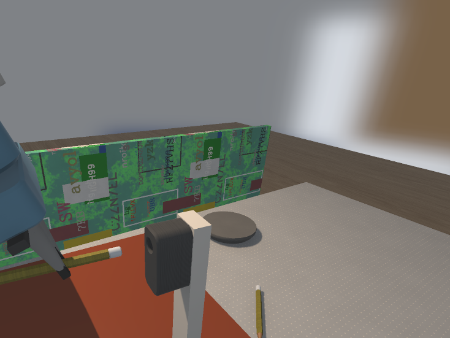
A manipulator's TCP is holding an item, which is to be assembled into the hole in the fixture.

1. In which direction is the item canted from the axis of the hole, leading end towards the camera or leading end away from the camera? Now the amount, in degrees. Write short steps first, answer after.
If it were straight, the item would be seen about 77° from end-on
It's seen about 79° from end-on
Its tail end leans 79 - 77 = 2° away from the camera, so its leading end points towards the camera
Answer: towards, 2 deg
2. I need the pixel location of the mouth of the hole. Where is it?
[149, 245]
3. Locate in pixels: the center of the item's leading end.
[121, 250]
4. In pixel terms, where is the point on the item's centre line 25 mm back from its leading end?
[92, 257]
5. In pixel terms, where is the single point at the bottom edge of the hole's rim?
[151, 253]
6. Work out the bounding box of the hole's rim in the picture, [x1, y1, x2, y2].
[146, 237, 152, 252]
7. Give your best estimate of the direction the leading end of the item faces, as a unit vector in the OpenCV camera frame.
[0.90, -0.17, 0.39]
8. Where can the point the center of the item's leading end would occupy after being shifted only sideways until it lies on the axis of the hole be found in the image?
[121, 252]
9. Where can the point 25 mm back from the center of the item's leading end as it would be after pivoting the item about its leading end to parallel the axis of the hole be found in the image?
[93, 257]
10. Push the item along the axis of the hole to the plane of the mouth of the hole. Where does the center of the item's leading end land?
[149, 244]
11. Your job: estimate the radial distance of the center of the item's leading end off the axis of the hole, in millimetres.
1.5 mm
